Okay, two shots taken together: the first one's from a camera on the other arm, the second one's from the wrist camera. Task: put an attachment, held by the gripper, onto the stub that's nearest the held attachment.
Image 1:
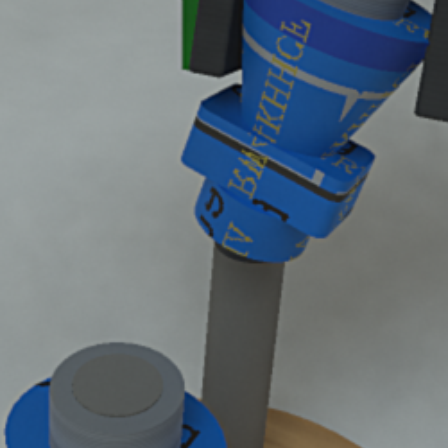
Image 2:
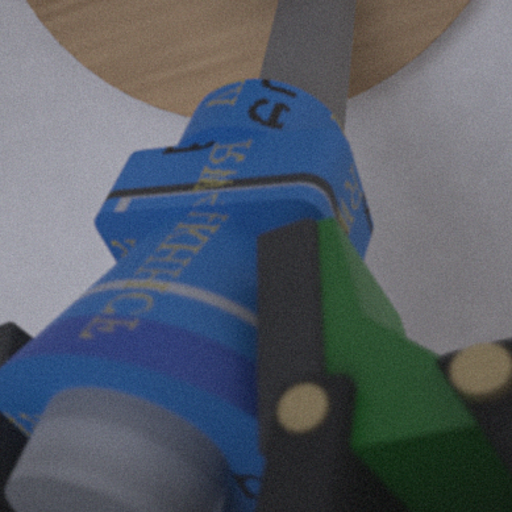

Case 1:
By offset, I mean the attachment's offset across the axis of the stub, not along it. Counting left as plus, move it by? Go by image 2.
-3.6 mm
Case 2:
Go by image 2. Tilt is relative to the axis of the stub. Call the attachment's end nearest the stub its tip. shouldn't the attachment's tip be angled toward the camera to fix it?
no
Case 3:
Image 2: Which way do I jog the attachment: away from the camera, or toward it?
away
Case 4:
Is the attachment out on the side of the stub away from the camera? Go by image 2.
No
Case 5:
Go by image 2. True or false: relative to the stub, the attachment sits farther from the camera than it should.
False
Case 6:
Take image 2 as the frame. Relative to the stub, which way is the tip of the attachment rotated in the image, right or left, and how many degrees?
Right, 8 degrees
